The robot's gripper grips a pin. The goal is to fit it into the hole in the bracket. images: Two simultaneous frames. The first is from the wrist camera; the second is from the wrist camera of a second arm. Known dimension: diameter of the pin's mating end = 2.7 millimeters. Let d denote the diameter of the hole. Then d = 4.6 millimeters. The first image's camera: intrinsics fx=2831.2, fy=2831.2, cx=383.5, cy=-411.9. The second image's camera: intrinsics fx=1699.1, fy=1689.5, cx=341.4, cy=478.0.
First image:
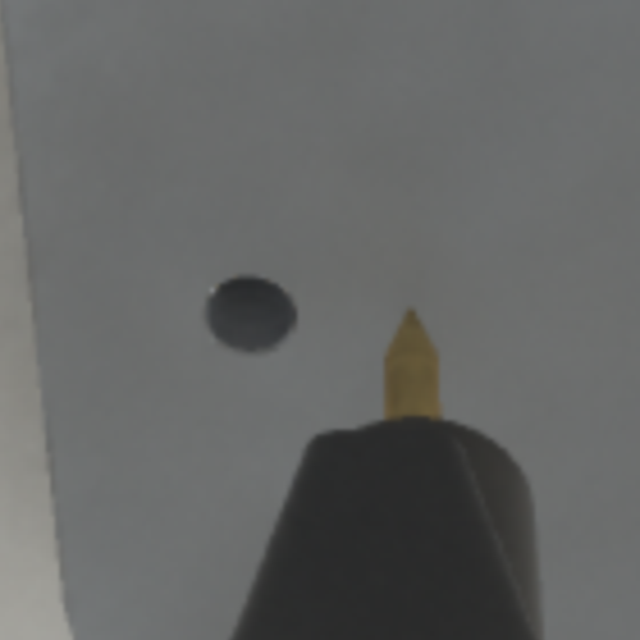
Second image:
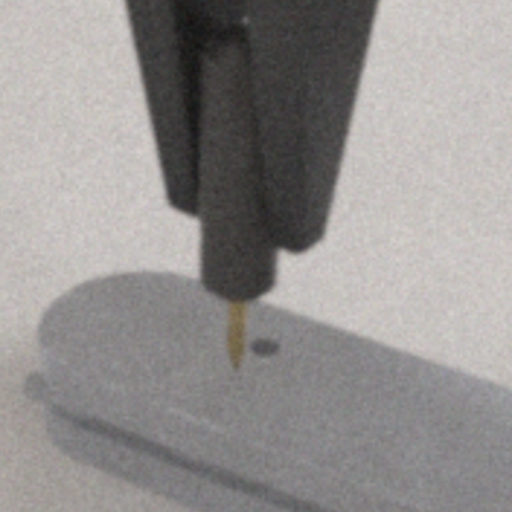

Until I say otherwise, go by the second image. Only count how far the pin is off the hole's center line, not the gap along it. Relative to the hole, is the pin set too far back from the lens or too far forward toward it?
Too far forward toward the lens, 7.3 mm.
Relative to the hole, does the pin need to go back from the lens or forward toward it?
Back from the lens, 7.3 mm.
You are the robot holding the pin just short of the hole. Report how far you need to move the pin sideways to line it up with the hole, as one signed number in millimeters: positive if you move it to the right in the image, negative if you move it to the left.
+4.3 mm
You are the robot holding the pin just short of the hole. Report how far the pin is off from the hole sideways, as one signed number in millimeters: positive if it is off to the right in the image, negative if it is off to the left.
-4.3 mm
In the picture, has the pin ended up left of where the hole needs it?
Yes
